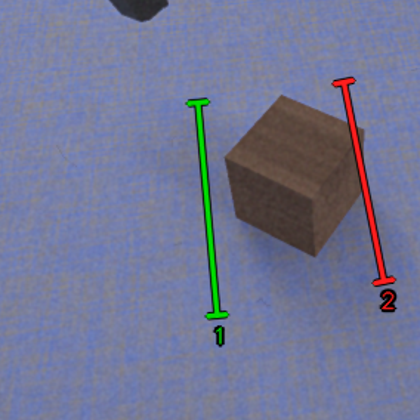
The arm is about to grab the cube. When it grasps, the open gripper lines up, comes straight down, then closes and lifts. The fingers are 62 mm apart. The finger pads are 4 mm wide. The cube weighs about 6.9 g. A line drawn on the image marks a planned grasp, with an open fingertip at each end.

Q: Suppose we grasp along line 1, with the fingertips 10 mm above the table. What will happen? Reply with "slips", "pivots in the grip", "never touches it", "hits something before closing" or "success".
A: never touches it
